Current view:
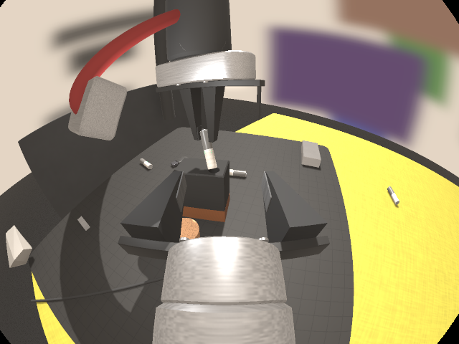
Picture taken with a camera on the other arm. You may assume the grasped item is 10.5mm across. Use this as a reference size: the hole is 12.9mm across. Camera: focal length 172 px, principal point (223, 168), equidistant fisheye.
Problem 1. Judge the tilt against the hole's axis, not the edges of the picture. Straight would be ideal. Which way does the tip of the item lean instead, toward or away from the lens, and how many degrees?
Toward the lens, 27.5°
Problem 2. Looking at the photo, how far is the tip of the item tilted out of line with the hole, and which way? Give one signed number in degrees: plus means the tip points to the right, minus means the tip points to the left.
9.5°
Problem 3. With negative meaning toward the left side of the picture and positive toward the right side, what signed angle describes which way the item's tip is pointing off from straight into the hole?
+9.5°
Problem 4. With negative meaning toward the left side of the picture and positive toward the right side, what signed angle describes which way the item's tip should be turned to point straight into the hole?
-9.5°
